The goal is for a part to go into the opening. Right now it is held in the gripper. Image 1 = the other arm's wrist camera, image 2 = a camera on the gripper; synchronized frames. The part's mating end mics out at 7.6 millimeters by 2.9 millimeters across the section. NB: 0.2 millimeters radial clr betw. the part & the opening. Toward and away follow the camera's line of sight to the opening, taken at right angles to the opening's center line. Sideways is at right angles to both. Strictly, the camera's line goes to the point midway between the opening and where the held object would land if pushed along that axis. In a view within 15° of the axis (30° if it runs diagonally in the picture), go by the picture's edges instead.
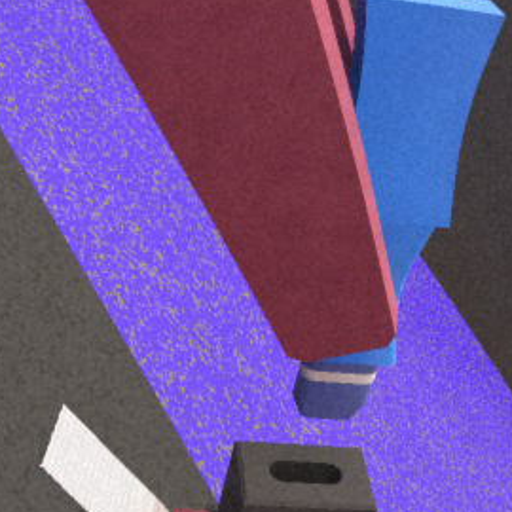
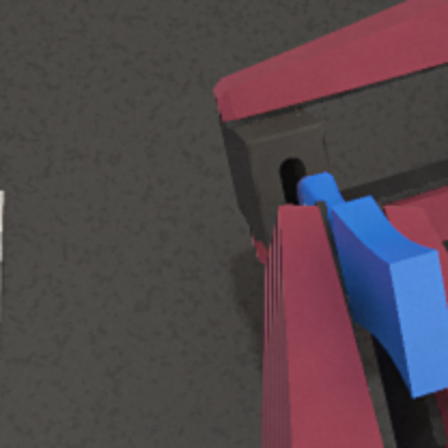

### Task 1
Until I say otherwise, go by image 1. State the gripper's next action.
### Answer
It's lined up and straight, so slide it straight in.
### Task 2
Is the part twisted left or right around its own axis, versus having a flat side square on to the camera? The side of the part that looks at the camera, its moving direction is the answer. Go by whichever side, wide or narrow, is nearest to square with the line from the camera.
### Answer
right
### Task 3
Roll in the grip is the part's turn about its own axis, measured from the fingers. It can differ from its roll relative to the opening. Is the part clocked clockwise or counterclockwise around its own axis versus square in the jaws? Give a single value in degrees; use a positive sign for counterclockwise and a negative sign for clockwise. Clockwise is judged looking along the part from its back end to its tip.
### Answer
16
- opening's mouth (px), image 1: [306, 472]
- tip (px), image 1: [325, 412]
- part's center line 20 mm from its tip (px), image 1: [374, 238]
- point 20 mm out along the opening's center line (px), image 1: [353, 315]
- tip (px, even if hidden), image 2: [309, 204]
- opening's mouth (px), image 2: [296, 189]
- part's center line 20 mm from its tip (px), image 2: [354, 251]
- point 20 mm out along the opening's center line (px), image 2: [336, 230]
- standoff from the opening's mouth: 0.0081 m
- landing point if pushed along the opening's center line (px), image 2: [295, 188]
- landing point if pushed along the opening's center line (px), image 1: [306, 471]
